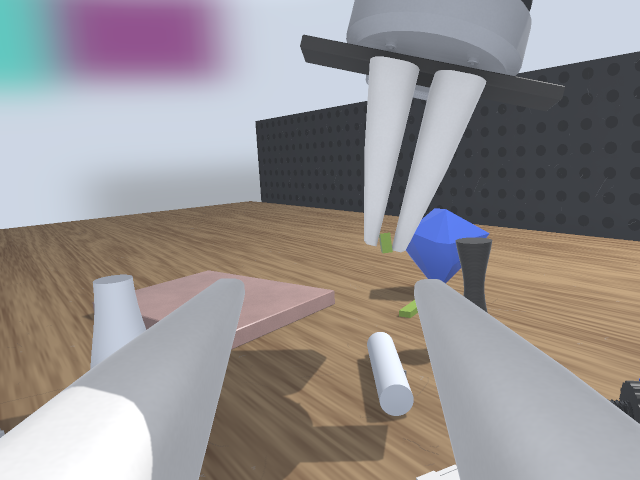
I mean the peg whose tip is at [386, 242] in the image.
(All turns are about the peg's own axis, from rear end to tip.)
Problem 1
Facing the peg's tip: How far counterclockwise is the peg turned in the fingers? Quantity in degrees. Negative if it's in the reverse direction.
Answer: +21
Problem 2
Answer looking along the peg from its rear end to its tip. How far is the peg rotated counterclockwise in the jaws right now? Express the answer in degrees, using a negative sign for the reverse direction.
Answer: -21
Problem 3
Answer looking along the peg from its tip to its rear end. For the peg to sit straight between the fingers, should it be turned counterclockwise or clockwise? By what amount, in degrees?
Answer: 21° clockwise
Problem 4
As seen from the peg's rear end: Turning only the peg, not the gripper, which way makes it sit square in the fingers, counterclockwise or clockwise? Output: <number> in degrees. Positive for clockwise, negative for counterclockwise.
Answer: -21
